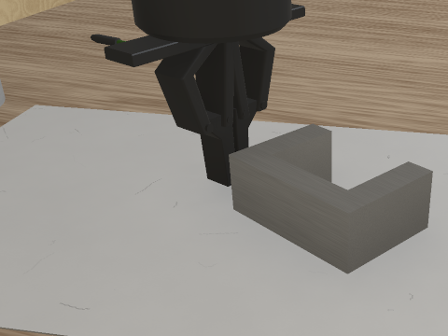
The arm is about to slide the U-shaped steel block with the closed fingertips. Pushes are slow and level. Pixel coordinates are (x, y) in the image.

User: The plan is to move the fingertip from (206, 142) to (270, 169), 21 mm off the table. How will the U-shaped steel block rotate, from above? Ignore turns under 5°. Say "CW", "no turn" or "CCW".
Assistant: no turn
